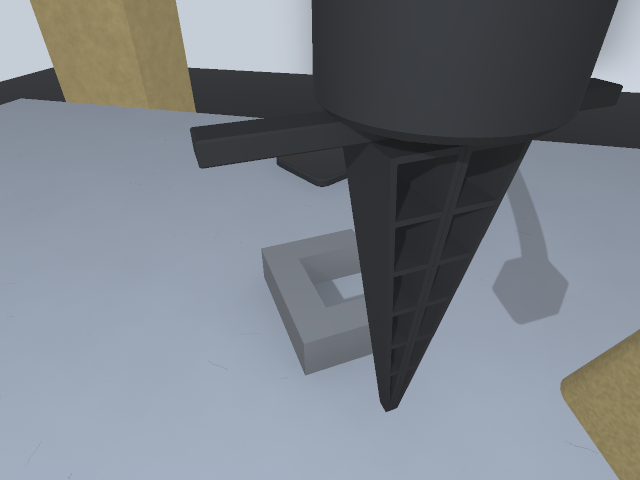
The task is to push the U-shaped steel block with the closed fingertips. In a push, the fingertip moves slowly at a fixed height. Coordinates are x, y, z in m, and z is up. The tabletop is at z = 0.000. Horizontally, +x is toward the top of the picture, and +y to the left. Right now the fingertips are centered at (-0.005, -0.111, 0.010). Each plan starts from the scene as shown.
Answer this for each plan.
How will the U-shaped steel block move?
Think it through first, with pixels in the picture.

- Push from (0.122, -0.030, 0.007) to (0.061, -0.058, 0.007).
Center of mass: (322, 294)
Path: (245, 242) to (279, 304)
Looking along the push, its line passes 0.023 m right of the center of mass.
Pushing on the right turns it counterclockwise.
Answer: It slides, and turns counterclockwise by about 20° (seen from above).

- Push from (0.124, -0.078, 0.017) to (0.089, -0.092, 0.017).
Center of mass: (322, 294)
Path: (315, 228) to (336, 258)
Looking along the push, its line passes 0.017 m left of the center of mass.
Pushing on the left turns it clockwise.
Answer: It slides, and turns clockwise by about 10° (seen from above).

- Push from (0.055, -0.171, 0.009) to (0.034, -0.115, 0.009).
Center of mass: (322, 294)
Path: (480, 308) to (385, 338)
Looking along the push, its line passes 0.040 m left of the center of mass.
Pushing on the left turns it clockwise.
Answer: It slides, and turns clockwise by about 15° (seen from above).

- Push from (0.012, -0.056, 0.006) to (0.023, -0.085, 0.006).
Center of mass: (322, 294)
Path: (266, 377) to (327, 357)
Looking along the push, its line passes 0.038 m right of the center of mass.
Pushing on the right turns it counterclockwise.
Answer: It slides, and turns counterclockwise by about 15° (seen from above).

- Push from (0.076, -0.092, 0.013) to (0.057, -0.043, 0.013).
Center of mass: (322, 294)
Path: (338, 278) to (250, 301)
Looking along the push, its line passes 0.008 m right of the center of mass.
Pushing on the right turns it counterclockwise.
Answer: It slides, and turns counterclockwise by about 15° (seen from above).

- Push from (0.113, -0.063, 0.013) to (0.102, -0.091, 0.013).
Center of mass: (322, 294)
Path: (292, 242) to (335, 251)
Looking along the push, its line passes 0.039 m left of the center of mass.
Pushing on the left turns it clockwise.
Answer: It slides, and turns clockwise by about 15° (seen from above).
